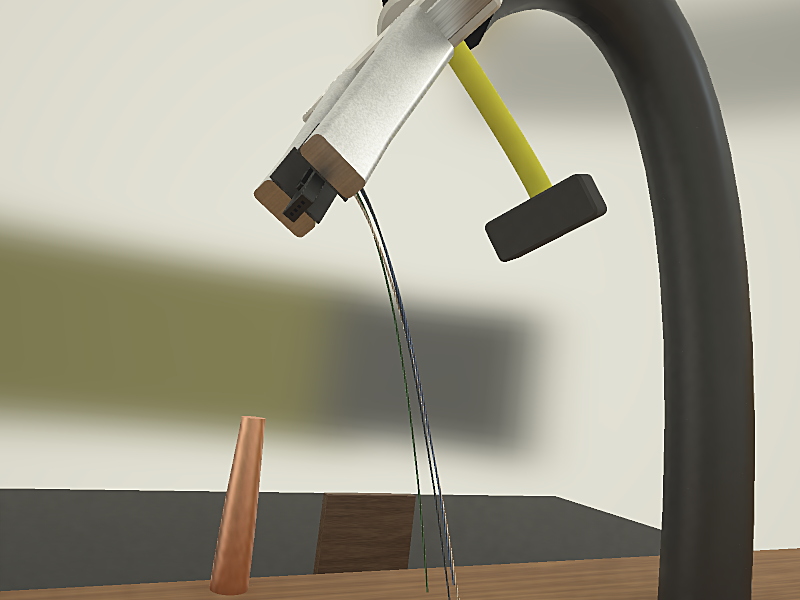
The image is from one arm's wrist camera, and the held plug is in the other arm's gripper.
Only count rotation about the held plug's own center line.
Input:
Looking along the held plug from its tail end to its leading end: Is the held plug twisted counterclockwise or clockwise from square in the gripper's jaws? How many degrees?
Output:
4° clockwise
